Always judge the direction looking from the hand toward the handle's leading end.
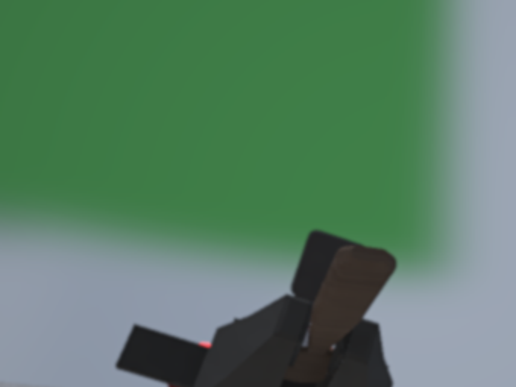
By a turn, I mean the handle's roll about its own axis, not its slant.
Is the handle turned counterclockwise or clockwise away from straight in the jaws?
Clockwise
